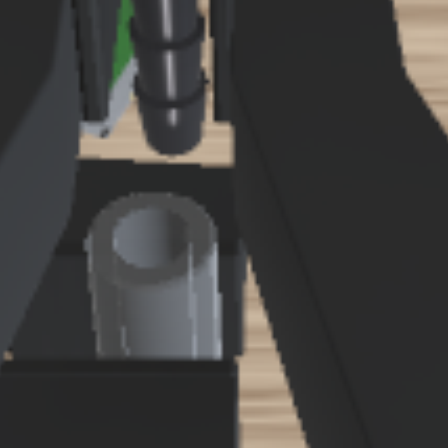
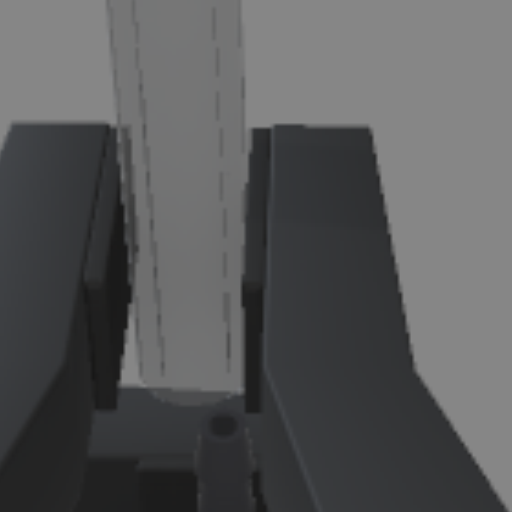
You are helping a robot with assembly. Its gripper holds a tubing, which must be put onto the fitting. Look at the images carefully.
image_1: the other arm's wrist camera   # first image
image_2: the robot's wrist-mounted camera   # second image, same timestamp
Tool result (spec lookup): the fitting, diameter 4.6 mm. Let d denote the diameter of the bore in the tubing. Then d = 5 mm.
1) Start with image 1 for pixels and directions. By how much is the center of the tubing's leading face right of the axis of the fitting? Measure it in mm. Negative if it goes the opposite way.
-1.8

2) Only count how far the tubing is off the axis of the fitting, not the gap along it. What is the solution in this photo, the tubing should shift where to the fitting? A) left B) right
B

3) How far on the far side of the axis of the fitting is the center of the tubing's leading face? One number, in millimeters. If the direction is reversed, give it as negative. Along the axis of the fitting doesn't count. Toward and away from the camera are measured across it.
-1.5

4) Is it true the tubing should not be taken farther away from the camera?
No
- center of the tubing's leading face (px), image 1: [151, 237]
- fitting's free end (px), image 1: [173, 134]
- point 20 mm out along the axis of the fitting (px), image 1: [186, 337]
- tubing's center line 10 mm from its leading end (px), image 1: [158, 337]
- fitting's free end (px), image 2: [223, 425]
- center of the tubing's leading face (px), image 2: [196, 367]
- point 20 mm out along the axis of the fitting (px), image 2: [216, 219]
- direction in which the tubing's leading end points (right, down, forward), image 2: [0.01, 0.81, 0.59]
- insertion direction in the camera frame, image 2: [0.00, 0.81, 0.59]
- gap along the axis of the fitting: 7.6 mm
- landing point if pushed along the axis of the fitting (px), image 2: [199, 441]
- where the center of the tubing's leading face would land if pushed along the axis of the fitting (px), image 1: [145, 154]

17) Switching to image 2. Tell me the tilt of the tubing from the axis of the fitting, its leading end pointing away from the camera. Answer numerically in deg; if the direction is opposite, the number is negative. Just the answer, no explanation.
0
